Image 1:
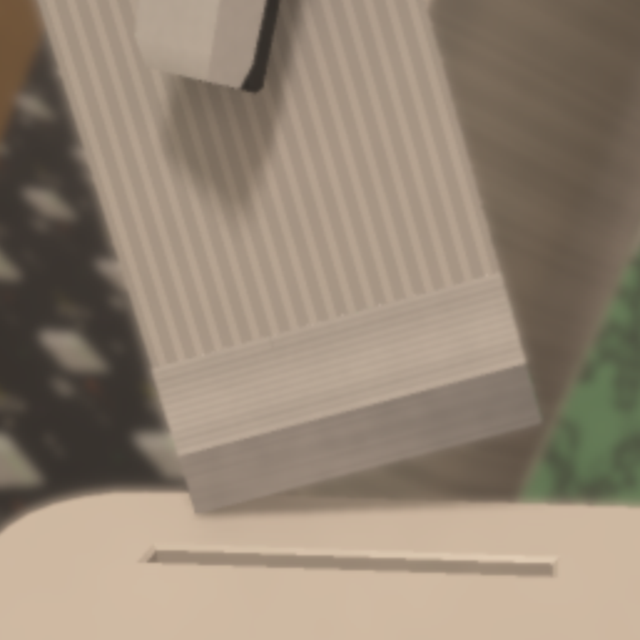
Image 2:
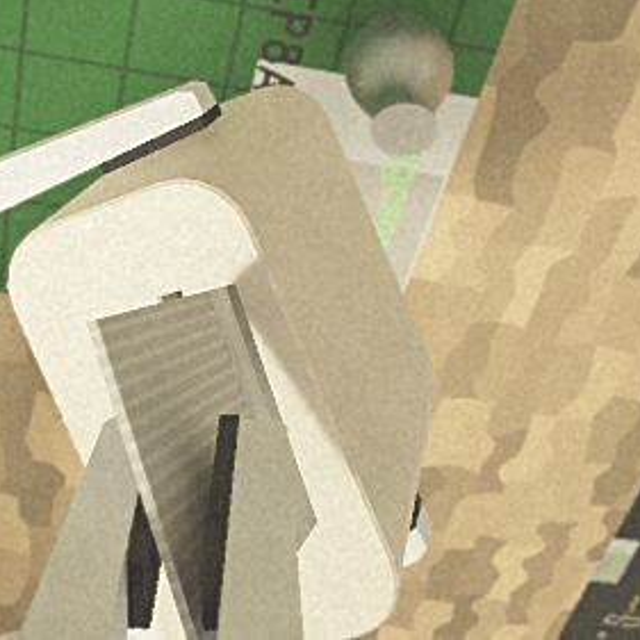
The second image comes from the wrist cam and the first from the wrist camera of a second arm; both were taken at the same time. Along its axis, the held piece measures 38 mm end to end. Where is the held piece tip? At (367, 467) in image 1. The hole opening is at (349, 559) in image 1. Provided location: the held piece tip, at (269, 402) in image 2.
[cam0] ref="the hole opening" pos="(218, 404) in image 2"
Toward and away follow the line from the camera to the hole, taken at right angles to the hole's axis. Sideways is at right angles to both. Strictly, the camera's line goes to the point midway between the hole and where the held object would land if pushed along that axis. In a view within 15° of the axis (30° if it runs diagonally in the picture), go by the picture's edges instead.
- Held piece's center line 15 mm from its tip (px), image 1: (302, 245)
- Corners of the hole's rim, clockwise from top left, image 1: (156, 545), (553, 558), (552, 574), (143, 560)
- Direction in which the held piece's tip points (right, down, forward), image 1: [0.27, 0.96, 0.10]
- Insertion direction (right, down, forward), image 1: [0.00, 0.97, 0.26]
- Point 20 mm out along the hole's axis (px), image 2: (155, 515)
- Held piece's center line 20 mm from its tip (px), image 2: (217, 441)
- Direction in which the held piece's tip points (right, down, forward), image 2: [0.18, 0.15, 0.97]
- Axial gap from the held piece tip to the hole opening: 3.5 mm
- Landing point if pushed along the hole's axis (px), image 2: (277, 385)
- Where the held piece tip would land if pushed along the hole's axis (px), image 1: (368, 517)
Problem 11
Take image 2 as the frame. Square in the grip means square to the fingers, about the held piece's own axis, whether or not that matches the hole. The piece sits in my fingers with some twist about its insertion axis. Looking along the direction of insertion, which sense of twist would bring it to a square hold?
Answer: Clockwise
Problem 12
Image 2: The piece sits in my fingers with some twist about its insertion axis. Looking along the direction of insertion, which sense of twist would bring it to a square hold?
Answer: Clockwise
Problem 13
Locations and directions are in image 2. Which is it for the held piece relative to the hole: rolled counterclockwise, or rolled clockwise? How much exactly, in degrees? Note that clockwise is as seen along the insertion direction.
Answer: Counterclockwise, 0.9°
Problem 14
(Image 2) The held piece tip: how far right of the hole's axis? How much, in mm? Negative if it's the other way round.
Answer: 4.4
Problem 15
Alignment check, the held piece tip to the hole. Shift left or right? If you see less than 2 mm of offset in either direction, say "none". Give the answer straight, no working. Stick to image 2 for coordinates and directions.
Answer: Left
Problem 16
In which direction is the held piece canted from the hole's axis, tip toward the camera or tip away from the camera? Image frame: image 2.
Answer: Away
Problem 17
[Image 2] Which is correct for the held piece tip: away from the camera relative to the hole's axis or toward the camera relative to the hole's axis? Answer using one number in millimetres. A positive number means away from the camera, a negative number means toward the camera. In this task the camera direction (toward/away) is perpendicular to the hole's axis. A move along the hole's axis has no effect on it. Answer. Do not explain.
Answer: -5.1
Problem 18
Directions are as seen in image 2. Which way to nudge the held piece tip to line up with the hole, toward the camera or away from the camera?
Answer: Away
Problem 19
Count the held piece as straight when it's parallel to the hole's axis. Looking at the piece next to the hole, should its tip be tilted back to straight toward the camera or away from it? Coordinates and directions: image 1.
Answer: Its tip should be tilted back away from the camera.
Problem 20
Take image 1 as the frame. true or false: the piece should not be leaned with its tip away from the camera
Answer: false
